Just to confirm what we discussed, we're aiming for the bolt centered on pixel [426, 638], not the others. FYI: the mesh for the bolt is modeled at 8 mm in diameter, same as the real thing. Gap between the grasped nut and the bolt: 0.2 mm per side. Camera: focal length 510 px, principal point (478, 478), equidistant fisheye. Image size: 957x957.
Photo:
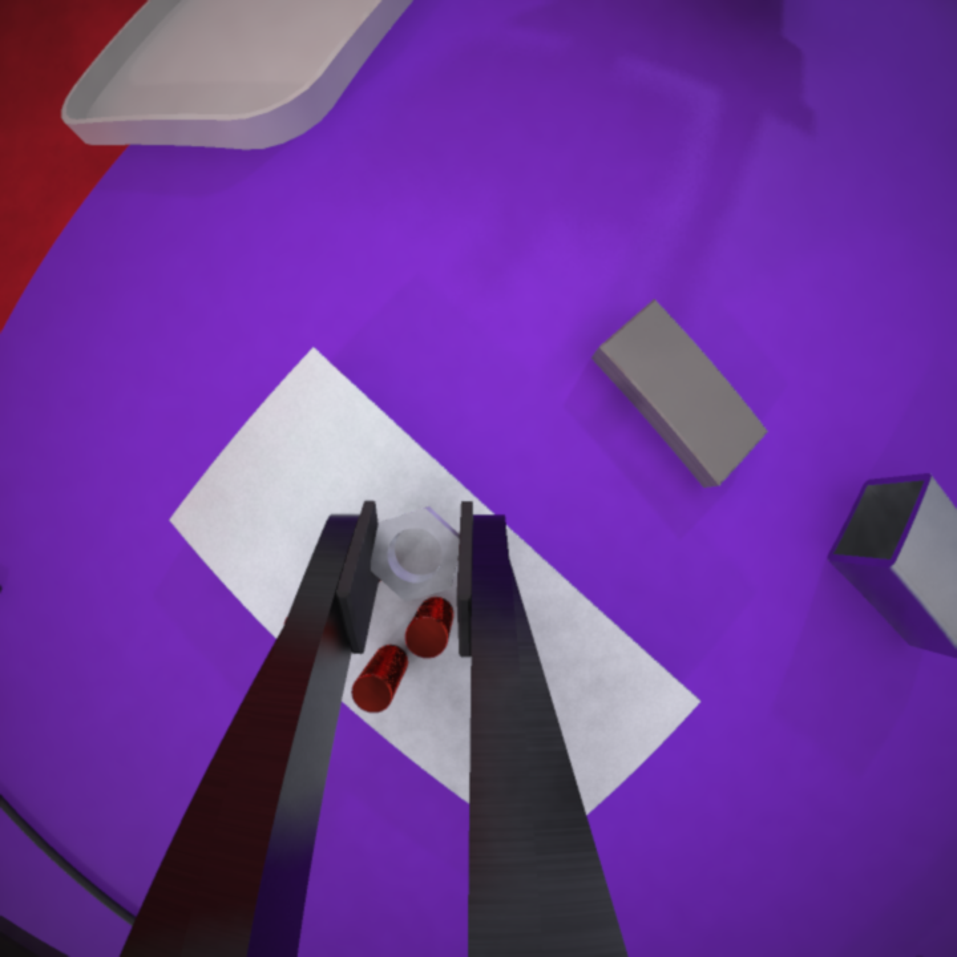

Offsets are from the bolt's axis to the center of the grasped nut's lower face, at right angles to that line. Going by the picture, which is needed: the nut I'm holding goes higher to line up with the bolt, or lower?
lower
